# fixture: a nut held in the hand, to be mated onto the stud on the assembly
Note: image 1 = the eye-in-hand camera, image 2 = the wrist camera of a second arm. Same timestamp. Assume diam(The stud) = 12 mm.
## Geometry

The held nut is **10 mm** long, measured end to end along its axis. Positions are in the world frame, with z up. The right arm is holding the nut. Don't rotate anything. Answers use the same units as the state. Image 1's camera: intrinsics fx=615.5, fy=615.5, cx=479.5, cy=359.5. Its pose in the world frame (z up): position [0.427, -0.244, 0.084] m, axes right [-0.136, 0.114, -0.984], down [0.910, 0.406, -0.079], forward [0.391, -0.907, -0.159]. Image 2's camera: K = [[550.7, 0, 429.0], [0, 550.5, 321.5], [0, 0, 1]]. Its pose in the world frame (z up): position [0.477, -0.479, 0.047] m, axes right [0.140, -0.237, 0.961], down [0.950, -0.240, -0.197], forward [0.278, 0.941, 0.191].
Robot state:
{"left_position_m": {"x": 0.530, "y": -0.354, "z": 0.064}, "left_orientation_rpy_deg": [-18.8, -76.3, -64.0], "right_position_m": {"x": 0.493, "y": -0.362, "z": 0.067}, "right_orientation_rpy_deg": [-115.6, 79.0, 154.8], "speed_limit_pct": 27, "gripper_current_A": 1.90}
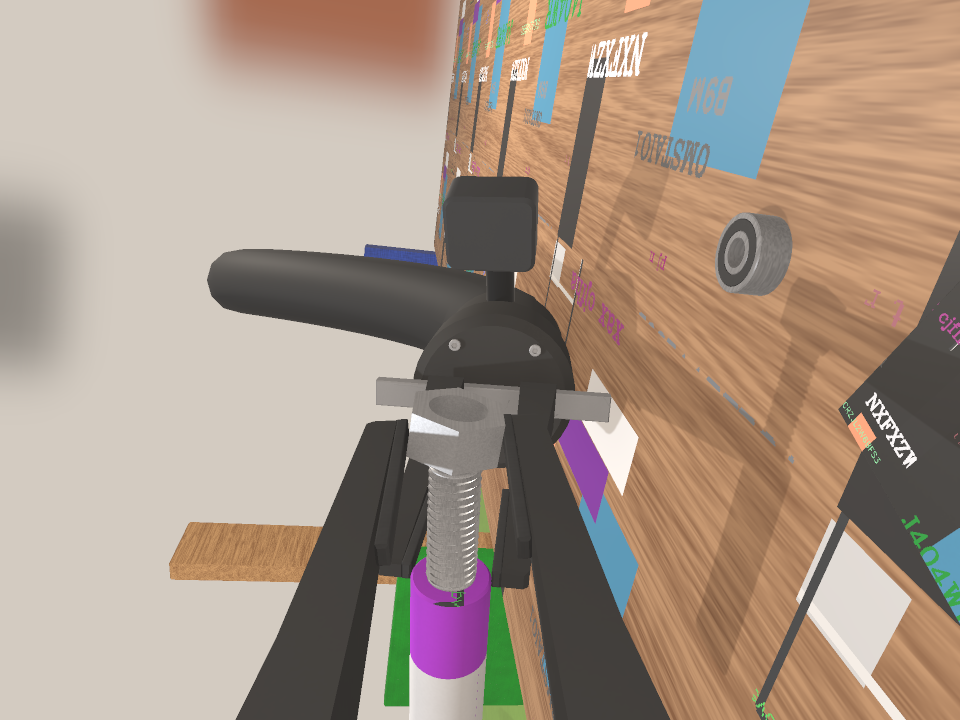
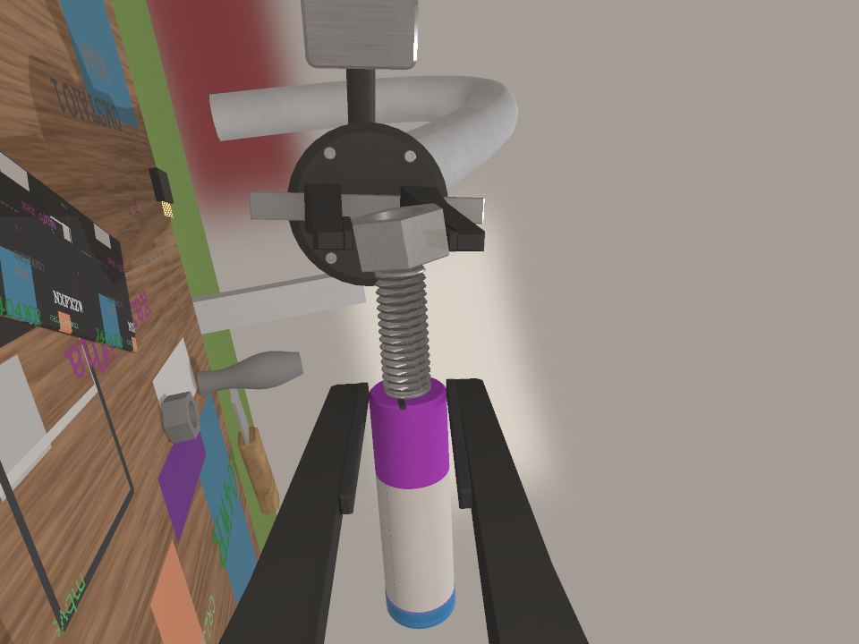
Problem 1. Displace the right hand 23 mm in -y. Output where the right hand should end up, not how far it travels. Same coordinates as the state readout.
{"x": 0.493, "y": -0.385, "z": 0.067}
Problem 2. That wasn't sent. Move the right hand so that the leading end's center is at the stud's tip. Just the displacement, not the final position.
{"x": 0.002, "y": 0.001, "z": -0.001}
